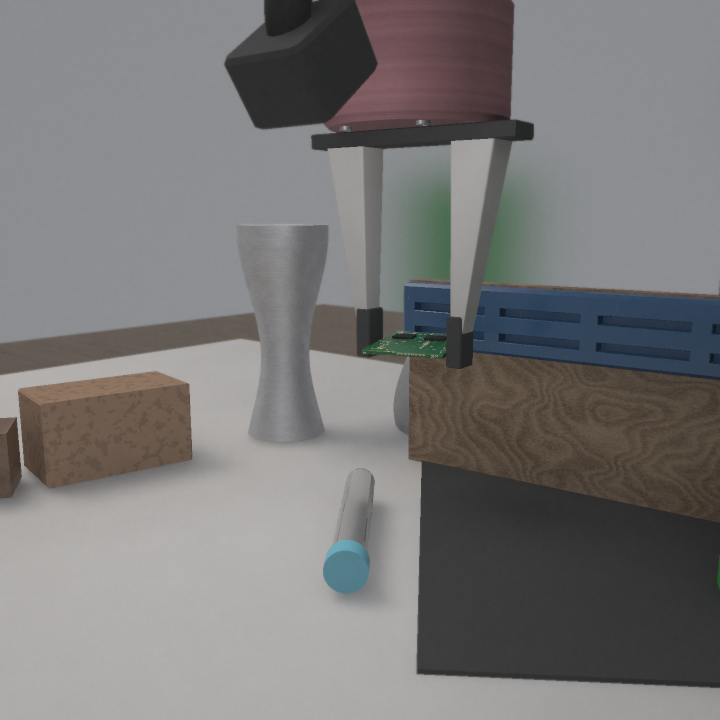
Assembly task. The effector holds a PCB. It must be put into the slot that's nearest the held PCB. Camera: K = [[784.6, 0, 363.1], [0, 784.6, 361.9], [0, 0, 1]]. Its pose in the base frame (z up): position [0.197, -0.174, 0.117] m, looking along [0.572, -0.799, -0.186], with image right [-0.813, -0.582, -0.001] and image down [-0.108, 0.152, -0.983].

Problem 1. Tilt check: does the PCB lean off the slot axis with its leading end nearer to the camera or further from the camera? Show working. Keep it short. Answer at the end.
If it were straight, the PCB would be seen about 32° from end-on
It's seen about 21° from end-on
Its back end leans 32 - 21 = 11° nearer to the camera, so its leading end points further from the camera
Final answer: Further

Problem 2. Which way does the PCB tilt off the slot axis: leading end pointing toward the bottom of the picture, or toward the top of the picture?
Up

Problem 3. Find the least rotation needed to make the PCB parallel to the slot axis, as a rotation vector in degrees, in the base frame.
[3, 0, -13]

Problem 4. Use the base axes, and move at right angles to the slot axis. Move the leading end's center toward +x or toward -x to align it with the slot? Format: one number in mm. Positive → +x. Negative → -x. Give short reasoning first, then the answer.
Move toward the bottom of the picture ≈ 0.8 mm, along [-0.29, 0.00, -0.96]
Move further from the camera ≈ -0.2 mm, along [0.96, 0.00, -0.29]
x: 0.8 × -0.29 + -0.2 × 0.96 = -0.4 mm
Final answer: -0.4

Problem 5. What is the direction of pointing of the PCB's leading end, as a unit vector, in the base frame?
[0.23, -0.97, 0.05]

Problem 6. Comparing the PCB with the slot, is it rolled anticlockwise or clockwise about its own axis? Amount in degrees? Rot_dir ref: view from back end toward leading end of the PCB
0 degrees

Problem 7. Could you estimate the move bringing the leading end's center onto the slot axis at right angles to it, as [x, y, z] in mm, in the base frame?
[-0.4, 0.0, -0.7]
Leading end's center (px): [433, 334]
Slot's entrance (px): [448, 332]
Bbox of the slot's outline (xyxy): [414, 325, 483, 340]
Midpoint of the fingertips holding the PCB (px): [412, 360]
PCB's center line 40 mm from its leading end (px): [402, 353]
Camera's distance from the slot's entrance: 35.4 cm
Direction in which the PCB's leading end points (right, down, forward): [0.38, -0.22, 0.90]
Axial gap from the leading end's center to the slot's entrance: 12.1 mm
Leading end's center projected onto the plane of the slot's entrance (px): [447, 331]
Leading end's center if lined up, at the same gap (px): [434, 336]
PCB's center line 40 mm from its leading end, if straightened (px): [381, 347]
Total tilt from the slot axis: 13 degrees
